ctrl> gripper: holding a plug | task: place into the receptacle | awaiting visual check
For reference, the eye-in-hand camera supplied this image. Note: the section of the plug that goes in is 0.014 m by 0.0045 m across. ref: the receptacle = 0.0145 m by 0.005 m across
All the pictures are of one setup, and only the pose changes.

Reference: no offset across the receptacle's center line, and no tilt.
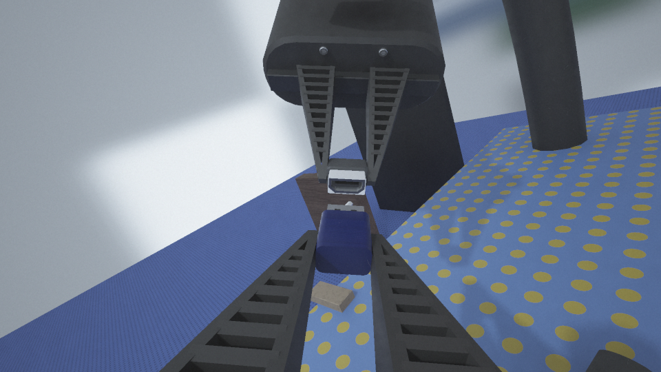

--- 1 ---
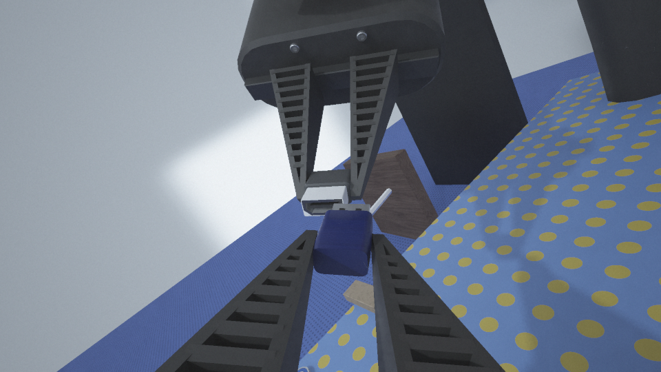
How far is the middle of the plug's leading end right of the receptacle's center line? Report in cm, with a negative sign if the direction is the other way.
1.12

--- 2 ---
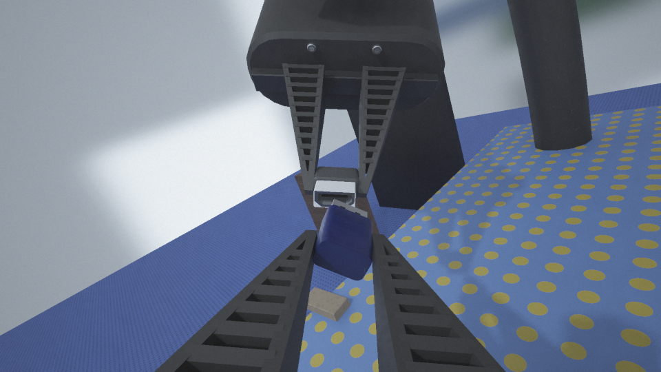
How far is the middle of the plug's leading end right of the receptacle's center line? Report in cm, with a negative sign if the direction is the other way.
0.60
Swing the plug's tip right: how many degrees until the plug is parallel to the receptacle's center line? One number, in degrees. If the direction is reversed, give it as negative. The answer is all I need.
-3
